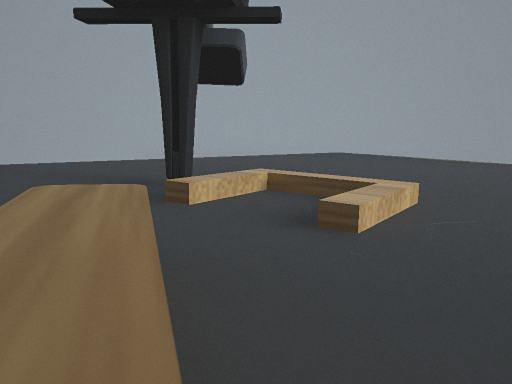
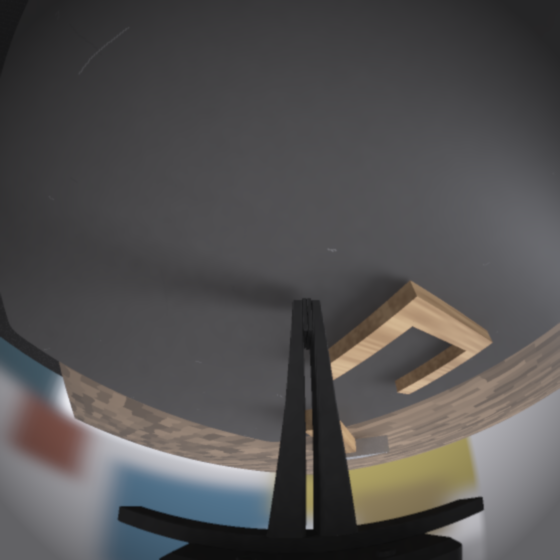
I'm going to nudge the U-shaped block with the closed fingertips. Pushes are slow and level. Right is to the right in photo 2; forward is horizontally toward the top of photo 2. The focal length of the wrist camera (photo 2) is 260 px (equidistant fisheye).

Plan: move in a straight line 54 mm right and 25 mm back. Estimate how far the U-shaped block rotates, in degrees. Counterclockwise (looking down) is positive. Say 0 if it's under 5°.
0
